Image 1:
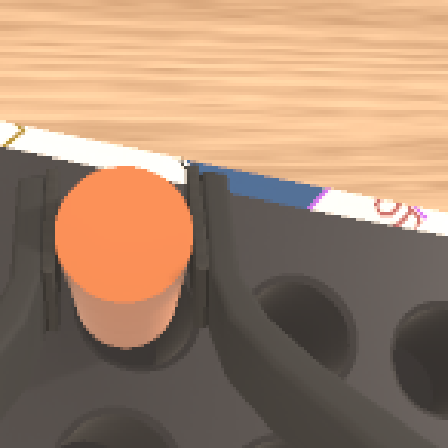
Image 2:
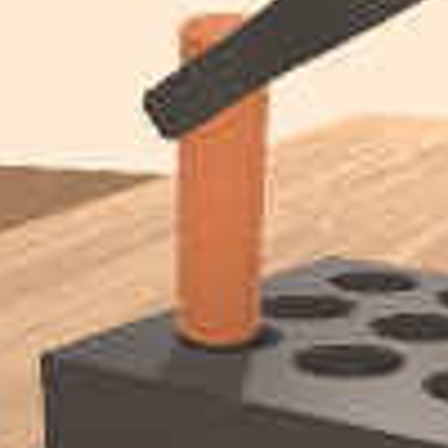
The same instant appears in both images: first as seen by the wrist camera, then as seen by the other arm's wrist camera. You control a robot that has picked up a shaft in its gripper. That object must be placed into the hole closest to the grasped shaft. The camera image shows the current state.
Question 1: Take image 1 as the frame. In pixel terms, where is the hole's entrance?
(138, 307)
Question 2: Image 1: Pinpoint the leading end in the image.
(125, 298)
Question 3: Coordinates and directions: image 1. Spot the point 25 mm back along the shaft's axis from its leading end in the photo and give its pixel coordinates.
(125, 272)
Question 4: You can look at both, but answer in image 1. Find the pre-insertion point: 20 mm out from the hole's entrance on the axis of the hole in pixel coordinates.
(174, 266)
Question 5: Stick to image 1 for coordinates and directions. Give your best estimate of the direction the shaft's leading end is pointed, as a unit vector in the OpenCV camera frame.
[-0.02, 0.28, 0.96]
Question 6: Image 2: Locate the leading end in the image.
(218, 322)
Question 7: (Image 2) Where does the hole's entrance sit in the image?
(228, 337)
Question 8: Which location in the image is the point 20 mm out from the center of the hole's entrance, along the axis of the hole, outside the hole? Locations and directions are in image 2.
(227, 222)
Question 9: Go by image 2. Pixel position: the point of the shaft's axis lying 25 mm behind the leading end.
(220, 189)
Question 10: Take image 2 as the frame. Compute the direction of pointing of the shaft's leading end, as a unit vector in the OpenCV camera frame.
[-0.12, 0.84, 0.53]
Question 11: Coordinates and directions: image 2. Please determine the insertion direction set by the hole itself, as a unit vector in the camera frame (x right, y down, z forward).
[-0.04, 0.96, 0.29]
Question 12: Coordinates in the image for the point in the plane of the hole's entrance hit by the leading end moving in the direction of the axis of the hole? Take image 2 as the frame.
(218, 340)
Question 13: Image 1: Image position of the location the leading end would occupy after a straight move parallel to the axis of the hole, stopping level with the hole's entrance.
(120, 304)
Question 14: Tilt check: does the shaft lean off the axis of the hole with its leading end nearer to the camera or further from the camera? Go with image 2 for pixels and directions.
Further
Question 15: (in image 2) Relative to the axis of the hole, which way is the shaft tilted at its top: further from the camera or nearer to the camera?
Nearer
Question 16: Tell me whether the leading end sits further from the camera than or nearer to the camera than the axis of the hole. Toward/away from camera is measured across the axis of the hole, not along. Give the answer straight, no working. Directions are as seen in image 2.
Nearer
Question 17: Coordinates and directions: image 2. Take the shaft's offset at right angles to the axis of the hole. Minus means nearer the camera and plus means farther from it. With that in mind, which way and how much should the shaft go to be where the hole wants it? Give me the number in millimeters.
+2.1 mm
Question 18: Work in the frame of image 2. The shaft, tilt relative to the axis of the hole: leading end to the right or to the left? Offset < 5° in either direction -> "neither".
neither
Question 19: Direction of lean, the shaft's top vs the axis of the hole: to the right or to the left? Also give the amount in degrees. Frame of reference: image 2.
1.3° right
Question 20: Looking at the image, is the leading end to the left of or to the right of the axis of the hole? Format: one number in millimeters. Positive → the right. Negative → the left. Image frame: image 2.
-1.6
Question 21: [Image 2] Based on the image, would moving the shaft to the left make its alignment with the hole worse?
Yes
